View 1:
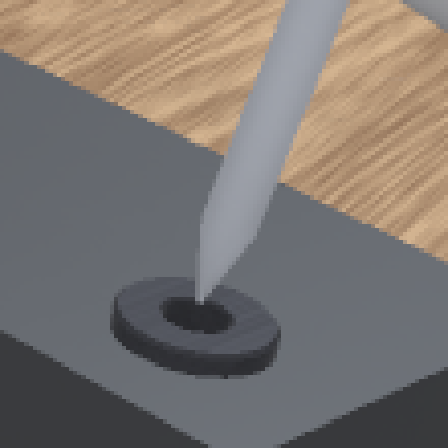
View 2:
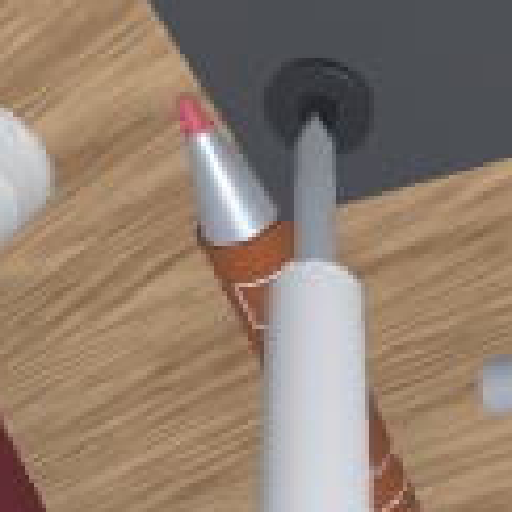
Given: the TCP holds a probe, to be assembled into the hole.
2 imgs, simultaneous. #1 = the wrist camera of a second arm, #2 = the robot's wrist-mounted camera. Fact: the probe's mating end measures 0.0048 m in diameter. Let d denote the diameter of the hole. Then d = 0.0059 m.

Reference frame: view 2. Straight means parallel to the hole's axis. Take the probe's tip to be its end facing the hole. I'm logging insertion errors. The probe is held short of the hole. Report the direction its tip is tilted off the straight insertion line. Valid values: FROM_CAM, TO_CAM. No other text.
FROM_CAM

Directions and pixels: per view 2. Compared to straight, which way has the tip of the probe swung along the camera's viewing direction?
Away from the camera

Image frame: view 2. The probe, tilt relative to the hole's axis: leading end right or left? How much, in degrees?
11° left

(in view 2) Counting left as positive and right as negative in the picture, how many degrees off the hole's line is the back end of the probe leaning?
-11°
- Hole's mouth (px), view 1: (197, 314)
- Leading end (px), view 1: (198, 301)
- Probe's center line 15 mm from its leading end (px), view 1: (260, 144)
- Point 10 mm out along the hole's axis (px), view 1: (217, 211)
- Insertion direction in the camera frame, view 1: [-0.08, 0.91, 0.40]
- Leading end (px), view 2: (314, 117)
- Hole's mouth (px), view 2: (316, 114)
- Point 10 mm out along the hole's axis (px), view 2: (299, 158)
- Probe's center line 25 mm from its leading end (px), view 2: (314, 233)
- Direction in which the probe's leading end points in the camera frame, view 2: [0.00, -0.63, 0.77]
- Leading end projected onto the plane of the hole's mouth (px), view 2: (316, 112)
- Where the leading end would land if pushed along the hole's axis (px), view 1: (196, 313)
